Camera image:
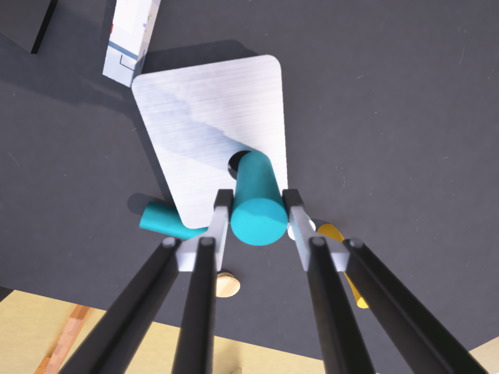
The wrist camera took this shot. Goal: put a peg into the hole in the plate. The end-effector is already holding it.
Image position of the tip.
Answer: x=255, y=167
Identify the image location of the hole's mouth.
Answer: x=245, y=167
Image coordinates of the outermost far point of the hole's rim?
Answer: x=248, y=181
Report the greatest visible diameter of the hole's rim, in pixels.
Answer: 35
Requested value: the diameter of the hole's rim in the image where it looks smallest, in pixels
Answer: 32
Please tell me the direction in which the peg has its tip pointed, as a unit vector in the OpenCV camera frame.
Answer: [0.00, -0.43, 0.90]
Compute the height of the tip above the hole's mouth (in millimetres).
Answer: 2.8
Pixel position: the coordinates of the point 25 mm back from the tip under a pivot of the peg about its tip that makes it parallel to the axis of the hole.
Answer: x=258, y=180
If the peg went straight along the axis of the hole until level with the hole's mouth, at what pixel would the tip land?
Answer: x=254, y=166
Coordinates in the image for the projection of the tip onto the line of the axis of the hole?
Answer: x=245, y=168
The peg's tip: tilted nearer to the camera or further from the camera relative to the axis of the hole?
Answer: Further
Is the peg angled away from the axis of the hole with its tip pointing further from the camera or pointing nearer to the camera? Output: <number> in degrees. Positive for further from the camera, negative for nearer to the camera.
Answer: 5
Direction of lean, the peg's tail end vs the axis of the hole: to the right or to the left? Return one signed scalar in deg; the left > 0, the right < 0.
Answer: 4
